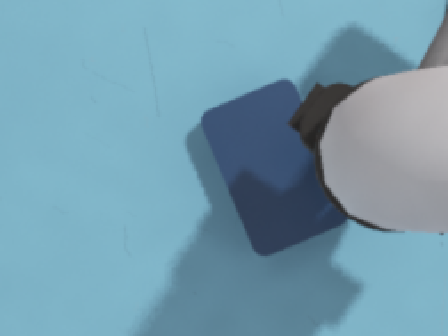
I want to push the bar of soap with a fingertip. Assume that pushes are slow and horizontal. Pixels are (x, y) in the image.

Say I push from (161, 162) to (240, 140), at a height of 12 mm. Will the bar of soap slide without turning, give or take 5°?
No
